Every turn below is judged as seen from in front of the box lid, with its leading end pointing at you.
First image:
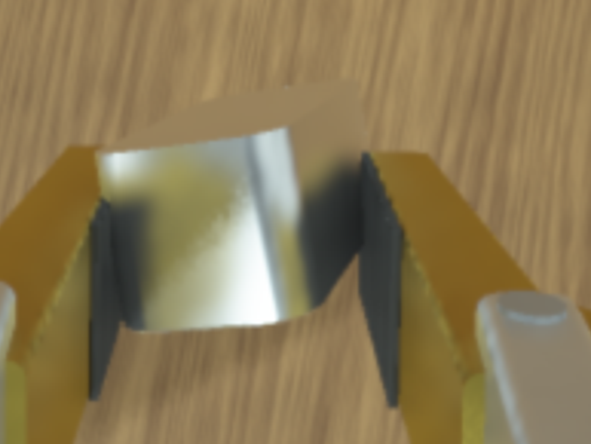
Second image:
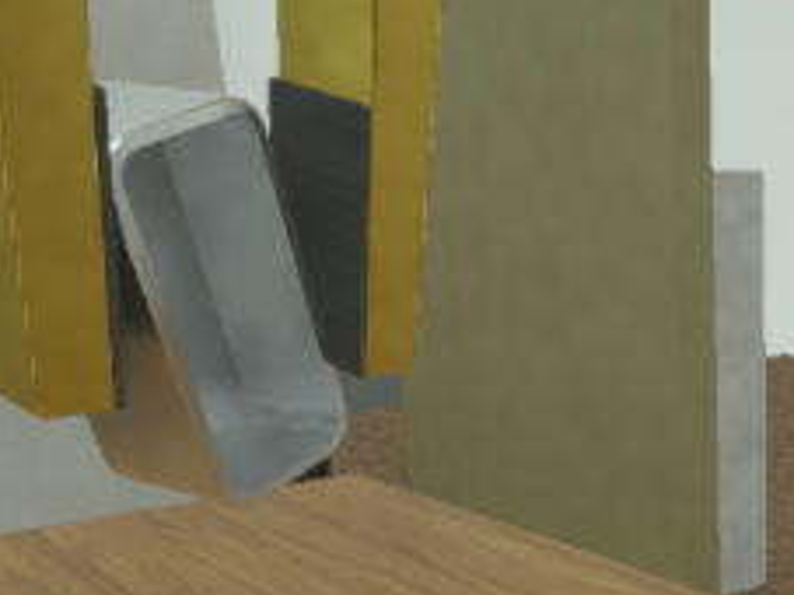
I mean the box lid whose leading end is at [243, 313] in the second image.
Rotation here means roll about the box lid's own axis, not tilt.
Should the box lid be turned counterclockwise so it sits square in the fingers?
No
